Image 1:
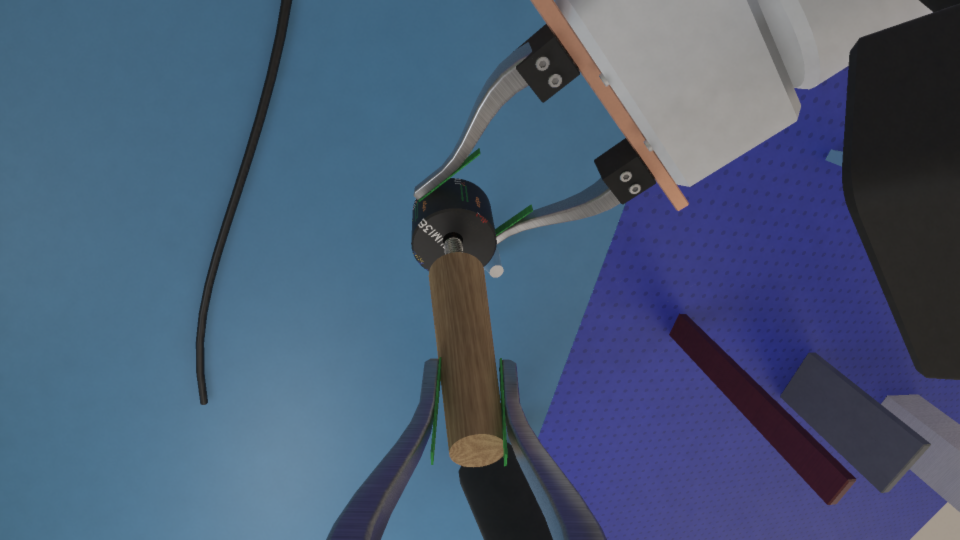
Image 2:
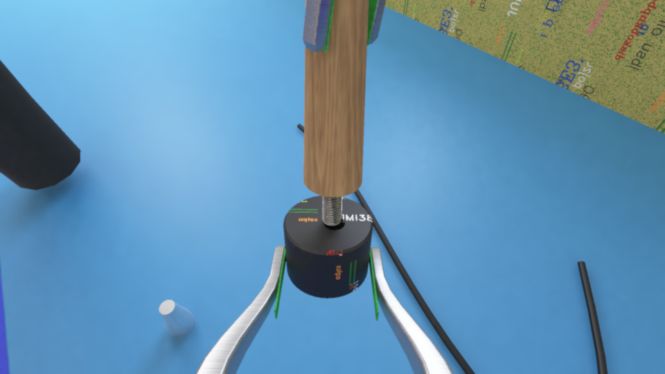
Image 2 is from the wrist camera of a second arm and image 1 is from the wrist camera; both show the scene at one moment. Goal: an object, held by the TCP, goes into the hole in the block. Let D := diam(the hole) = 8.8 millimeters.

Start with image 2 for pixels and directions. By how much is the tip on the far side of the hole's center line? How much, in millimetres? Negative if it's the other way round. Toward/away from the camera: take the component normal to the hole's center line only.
1
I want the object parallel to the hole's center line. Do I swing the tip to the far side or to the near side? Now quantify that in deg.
Near side, 2.1°
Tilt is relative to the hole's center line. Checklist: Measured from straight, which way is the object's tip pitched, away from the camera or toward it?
The tip is pitched 2.1° away from the camera.
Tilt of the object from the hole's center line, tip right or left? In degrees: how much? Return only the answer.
0.0°
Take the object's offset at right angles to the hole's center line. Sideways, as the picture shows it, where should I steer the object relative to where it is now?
Further right
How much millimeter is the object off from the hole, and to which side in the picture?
1 mm to the left
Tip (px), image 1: (453, 244)
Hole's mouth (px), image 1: (452, 240)
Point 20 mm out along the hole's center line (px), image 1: (454, 270)
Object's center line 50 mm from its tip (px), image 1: (462, 326)
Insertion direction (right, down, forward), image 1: [-0.07, -0.62, 0.78]
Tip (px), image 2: (331, 219)
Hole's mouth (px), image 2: (334, 223)
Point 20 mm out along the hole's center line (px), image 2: (335, 182)
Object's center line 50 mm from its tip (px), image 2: (334, 106)
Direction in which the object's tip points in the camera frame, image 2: [-0.01, 0.80, 0.60]
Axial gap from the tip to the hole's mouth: 1 mm
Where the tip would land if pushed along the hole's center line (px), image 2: (331, 221)
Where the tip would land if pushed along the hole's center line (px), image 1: (452, 243)
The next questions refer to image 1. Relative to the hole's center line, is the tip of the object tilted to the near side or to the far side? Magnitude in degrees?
Far side, 1.3°
